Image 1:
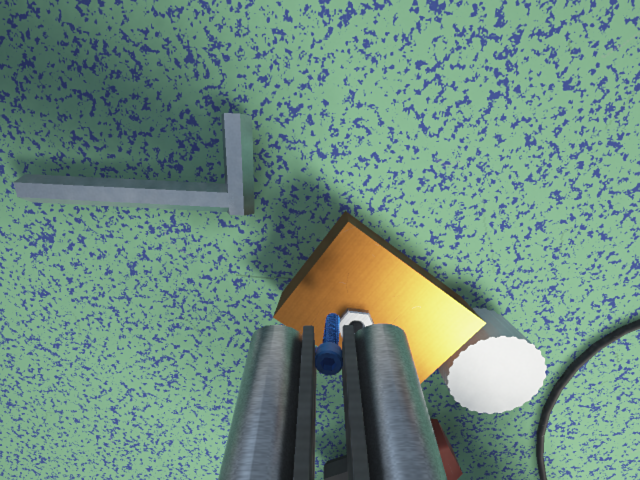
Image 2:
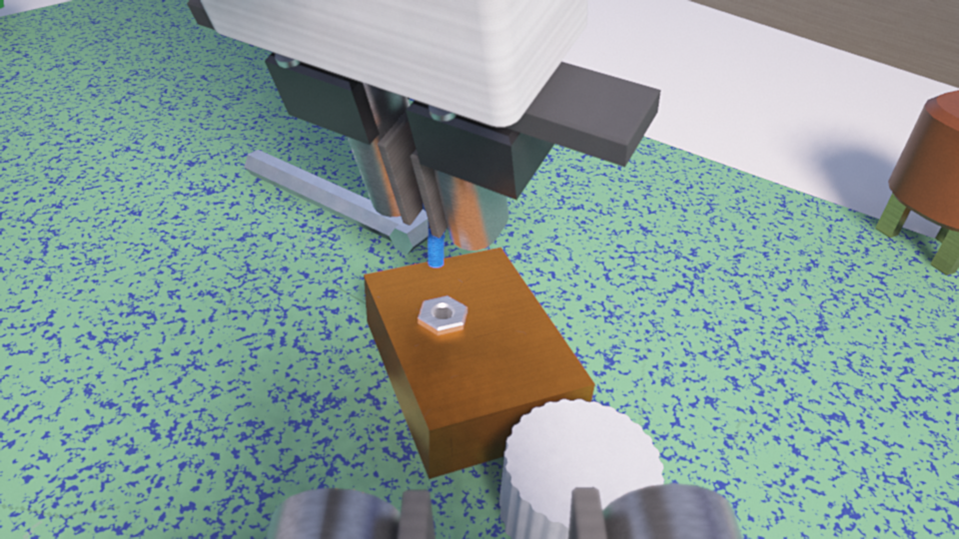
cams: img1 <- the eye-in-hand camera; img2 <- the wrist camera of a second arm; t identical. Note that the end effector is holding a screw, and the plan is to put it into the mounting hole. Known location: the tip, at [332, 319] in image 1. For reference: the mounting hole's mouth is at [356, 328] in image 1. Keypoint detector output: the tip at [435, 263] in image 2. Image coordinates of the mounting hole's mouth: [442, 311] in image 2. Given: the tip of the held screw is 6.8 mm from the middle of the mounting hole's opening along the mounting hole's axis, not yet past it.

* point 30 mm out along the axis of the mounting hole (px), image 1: [368, 414]
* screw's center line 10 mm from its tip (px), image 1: [330, 339]
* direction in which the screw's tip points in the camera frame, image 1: [0.10, -0.22, 0.97]
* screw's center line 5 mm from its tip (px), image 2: [435, 246]
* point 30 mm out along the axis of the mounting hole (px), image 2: [445, 208]
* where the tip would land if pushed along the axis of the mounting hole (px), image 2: [435, 284]
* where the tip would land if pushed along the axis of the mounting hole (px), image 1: [332, 306]

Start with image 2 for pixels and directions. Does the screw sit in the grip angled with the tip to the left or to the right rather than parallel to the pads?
right

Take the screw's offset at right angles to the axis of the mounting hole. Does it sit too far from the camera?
Yes.

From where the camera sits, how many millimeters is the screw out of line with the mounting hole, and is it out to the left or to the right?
2 mm, to the left

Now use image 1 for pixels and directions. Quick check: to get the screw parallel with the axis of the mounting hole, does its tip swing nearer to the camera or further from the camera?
nearer

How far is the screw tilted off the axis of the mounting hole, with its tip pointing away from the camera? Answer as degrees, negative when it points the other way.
4

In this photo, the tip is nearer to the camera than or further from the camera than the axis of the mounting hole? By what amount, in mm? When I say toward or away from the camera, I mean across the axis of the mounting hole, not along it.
8 mm nearer

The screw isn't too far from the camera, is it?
No, it isn't.
